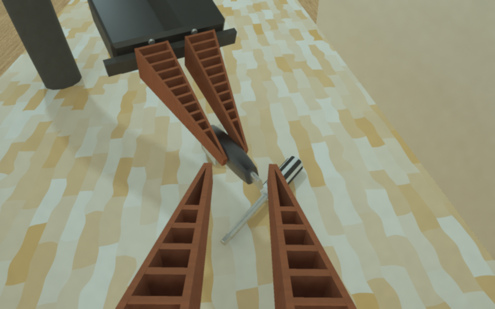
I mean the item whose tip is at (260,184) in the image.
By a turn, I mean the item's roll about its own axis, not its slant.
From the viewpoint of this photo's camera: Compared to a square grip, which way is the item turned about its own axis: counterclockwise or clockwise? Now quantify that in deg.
Counterclockwise, 7°
